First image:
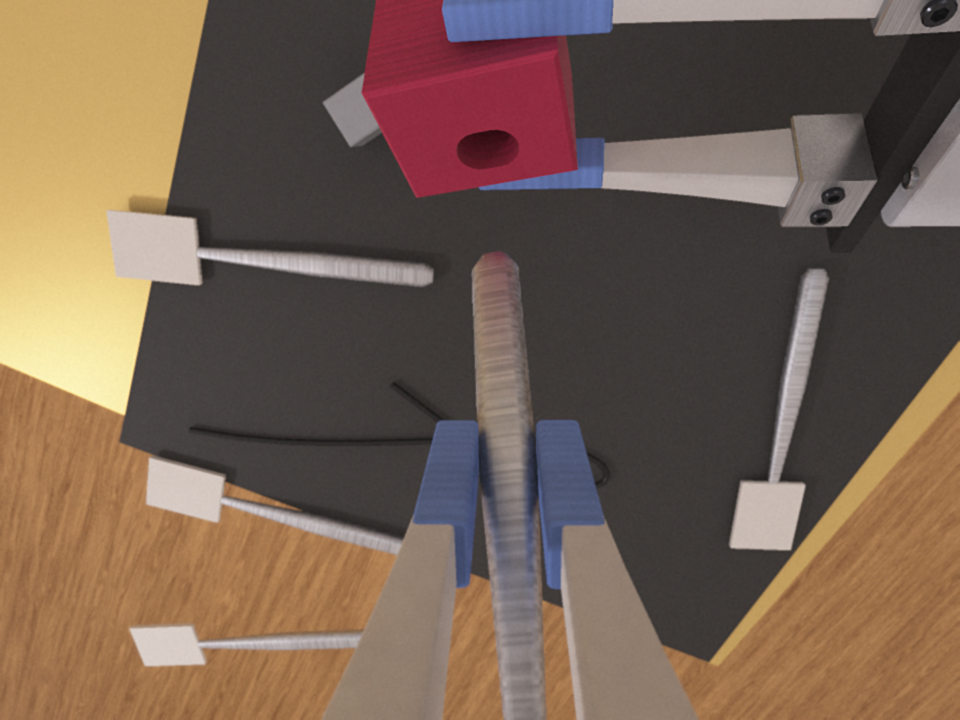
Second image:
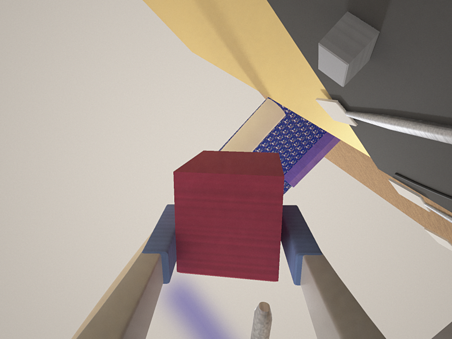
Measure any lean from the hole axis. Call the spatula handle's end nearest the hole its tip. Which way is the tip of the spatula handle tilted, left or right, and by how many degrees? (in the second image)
Right, 6 degrees
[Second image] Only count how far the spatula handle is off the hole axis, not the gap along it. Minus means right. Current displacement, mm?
-9 mm
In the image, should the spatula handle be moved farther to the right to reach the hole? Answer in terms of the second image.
No
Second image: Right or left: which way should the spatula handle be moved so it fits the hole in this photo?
left
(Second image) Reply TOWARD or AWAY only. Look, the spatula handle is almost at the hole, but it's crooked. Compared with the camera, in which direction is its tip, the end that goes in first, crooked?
AWAY
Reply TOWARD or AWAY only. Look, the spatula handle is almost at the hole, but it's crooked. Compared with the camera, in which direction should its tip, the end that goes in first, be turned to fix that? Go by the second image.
TOWARD
